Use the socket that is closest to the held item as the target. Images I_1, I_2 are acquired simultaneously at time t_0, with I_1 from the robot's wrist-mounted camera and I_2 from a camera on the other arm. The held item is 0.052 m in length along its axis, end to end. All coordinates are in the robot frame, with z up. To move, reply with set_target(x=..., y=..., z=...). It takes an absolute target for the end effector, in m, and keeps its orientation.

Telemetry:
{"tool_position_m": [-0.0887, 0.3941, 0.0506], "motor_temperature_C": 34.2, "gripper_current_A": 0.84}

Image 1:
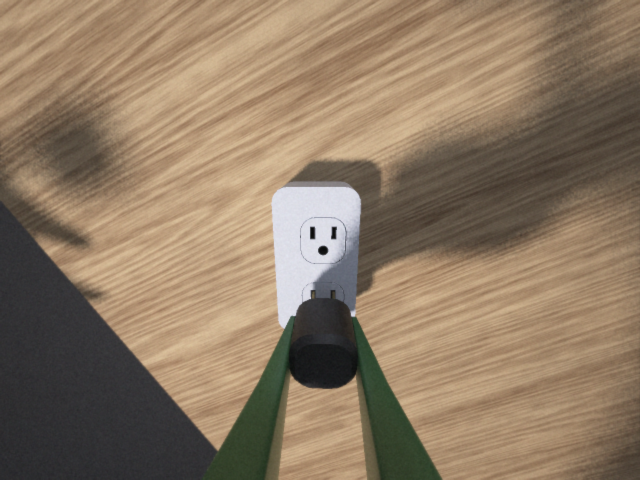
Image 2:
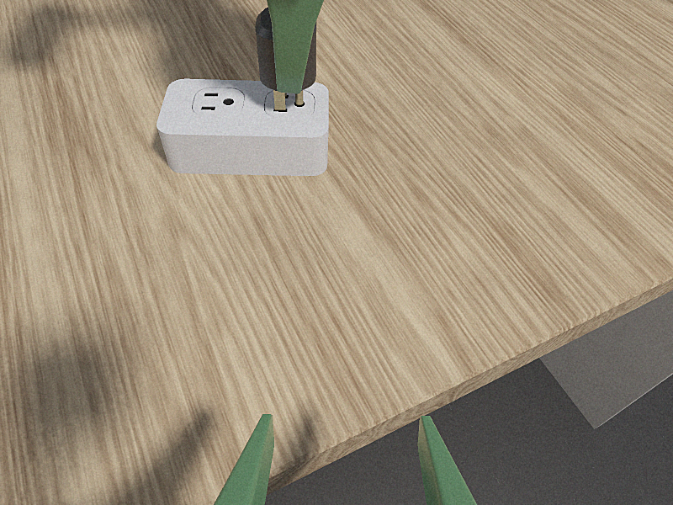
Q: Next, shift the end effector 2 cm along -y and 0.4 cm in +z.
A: set_target(x=-0.0887, y=0.3741, z=0.0546)
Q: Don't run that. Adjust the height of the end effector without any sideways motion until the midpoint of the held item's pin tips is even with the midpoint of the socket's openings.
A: set_target(x=-0.0887, y=0.3941, z=0.0504)
